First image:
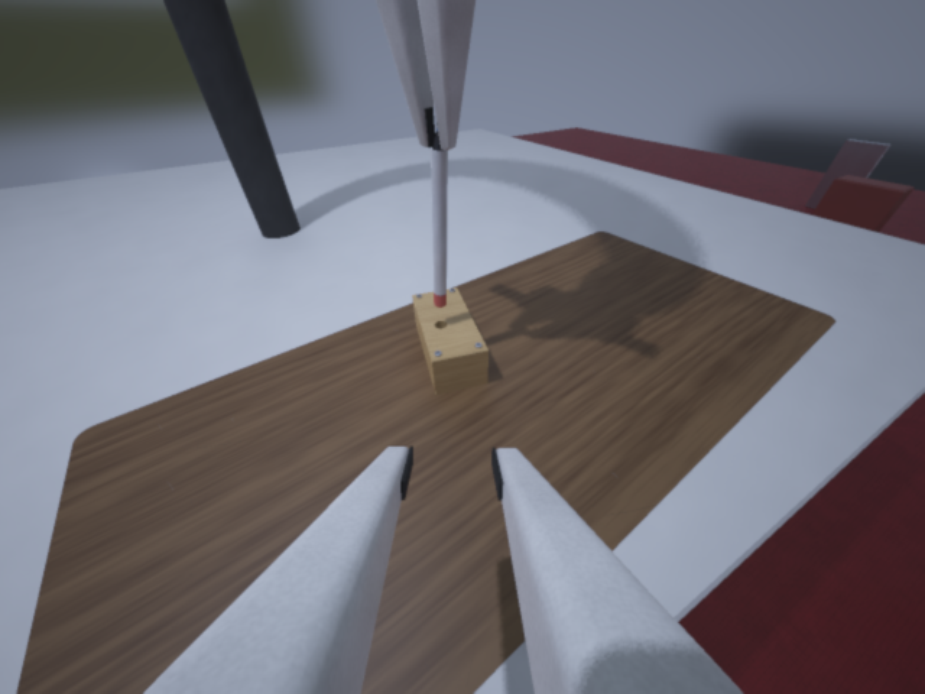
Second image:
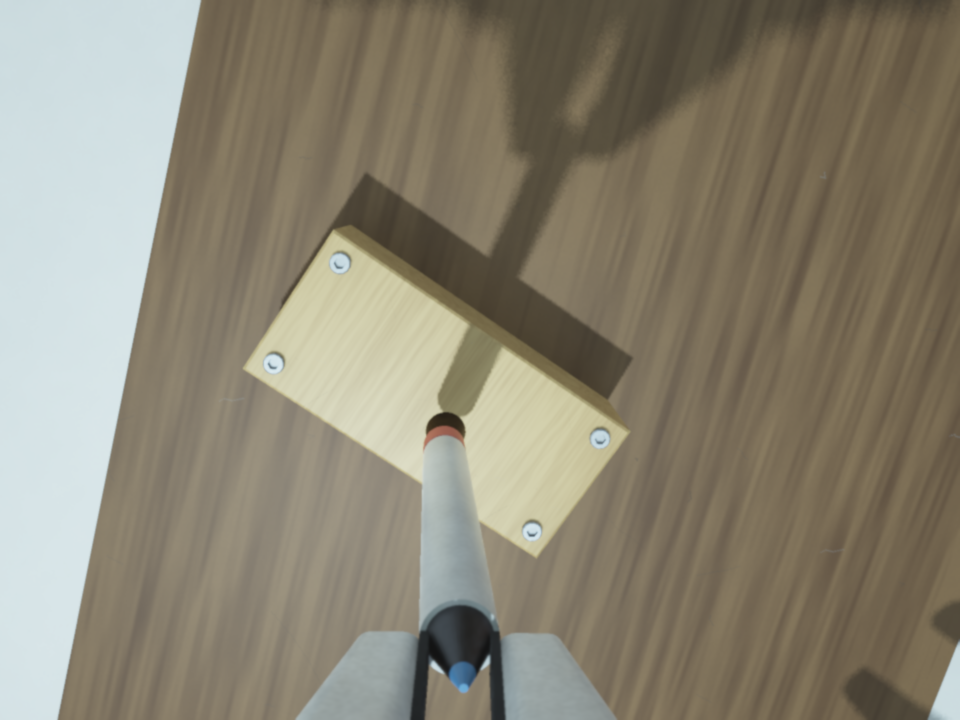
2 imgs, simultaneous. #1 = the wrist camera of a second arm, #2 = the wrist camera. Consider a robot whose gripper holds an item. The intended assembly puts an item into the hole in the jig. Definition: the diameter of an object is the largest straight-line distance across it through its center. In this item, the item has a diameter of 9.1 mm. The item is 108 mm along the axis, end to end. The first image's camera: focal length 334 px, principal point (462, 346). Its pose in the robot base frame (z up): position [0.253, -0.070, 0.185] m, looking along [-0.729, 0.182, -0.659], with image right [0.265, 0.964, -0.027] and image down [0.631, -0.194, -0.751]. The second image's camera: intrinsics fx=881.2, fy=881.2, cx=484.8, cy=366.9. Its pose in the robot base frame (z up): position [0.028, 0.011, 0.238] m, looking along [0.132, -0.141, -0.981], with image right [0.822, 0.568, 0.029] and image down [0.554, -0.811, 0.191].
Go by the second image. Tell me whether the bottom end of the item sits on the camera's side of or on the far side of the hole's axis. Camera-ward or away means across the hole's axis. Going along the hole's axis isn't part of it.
Camera's side

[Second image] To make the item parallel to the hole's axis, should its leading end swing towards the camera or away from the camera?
Towards

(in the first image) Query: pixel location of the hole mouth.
(440, 324)

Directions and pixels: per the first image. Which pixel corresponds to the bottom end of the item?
(440, 305)

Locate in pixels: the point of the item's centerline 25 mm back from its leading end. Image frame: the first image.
(440, 273)

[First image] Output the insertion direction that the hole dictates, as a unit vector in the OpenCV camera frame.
[0.03, 0.75, 0.66]

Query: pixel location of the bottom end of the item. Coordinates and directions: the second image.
(443, 445)

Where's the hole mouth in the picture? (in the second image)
(445, 431)

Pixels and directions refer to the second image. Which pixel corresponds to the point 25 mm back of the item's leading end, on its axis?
(446, 474)

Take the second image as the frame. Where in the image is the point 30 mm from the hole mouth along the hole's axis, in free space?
(443, 469)

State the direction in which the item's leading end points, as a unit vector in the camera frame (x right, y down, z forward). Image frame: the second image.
[-0.06, -0.13, 0.99]

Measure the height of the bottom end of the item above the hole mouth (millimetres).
16.7

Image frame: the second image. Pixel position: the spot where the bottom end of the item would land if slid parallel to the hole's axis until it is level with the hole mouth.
(445, 425)

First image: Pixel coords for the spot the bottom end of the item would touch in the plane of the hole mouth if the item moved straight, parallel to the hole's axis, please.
(441, 323)

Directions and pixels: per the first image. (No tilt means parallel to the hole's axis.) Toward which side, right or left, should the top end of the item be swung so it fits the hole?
left

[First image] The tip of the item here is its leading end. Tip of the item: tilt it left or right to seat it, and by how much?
Right by 4°

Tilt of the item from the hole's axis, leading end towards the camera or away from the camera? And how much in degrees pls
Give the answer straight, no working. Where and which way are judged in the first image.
1° towards

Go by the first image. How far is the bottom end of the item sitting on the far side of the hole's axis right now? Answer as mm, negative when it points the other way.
1.1

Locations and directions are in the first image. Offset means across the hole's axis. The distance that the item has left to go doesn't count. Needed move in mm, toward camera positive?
1.1 mm
